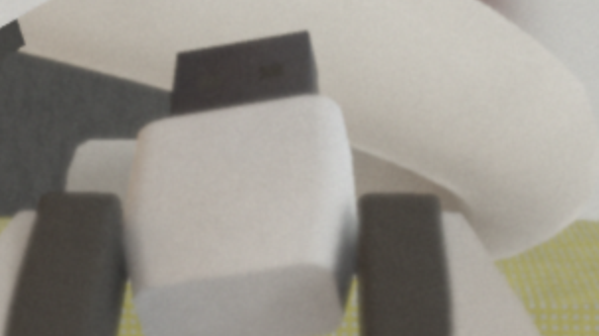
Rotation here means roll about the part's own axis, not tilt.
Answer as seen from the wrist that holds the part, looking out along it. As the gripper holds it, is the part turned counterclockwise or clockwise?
Counterclockwise
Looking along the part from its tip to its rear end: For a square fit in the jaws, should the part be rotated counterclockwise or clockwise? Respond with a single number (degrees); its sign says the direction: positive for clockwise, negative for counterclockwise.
-10
